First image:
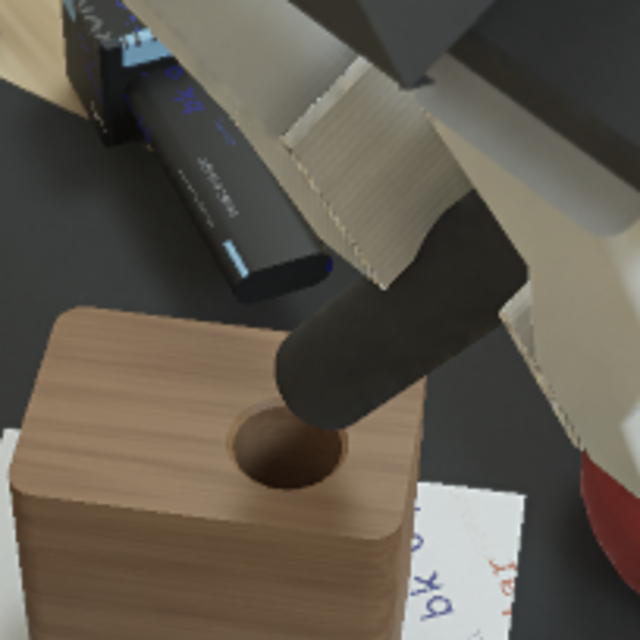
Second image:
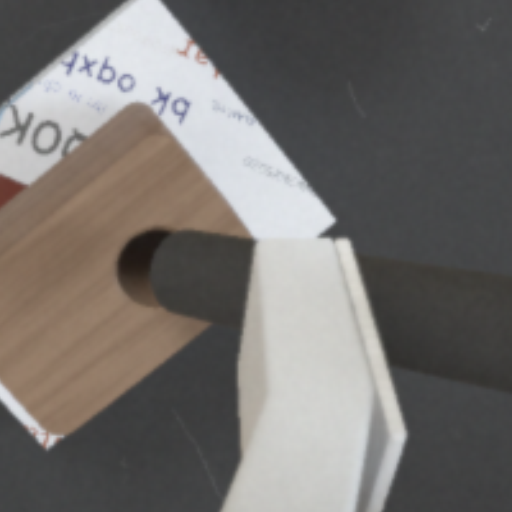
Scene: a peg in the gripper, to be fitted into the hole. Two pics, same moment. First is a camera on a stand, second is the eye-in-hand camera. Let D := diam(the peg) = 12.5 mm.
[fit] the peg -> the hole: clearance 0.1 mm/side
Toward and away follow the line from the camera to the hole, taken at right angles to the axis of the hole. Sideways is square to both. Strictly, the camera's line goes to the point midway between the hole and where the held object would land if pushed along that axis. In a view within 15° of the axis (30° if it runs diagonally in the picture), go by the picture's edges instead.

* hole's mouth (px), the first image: [287, 442]
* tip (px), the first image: [324, 376]
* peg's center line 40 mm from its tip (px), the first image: [503, 245]
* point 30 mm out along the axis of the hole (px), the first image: [289, 259]
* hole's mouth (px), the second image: [157, 270]
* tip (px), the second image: [184, 272]
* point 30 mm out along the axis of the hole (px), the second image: [177, 330]
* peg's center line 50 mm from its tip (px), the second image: [455, 324]
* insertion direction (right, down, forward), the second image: [0.00, -0.17, 0.99]
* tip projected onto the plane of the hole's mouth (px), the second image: [176, 251]
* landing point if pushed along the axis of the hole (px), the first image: [322, 444]
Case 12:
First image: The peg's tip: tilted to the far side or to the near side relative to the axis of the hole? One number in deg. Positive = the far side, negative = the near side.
+21
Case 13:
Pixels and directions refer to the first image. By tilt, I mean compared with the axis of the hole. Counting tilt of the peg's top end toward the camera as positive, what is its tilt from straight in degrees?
21°
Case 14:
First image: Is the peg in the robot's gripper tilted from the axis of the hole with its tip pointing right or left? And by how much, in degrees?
left, 25 degrees
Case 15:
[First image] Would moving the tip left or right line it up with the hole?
left
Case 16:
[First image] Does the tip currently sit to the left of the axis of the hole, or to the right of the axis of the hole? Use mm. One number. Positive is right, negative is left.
+4
